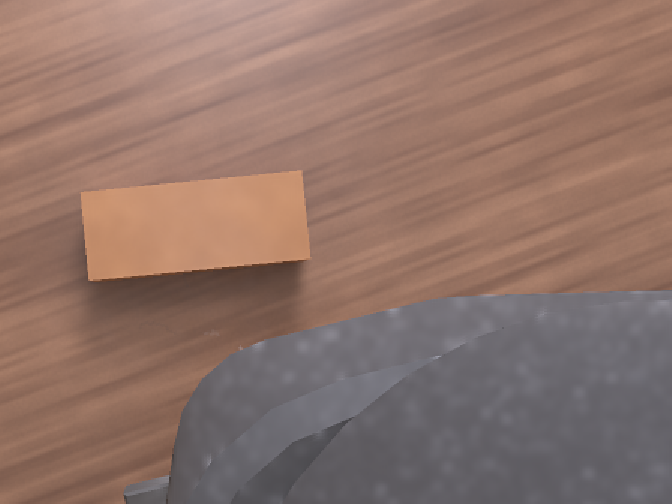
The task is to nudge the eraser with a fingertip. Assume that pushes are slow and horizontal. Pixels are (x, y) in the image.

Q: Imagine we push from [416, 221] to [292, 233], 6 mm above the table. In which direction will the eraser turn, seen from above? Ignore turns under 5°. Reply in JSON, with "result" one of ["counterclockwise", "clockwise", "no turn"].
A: {"result": "no turn"}
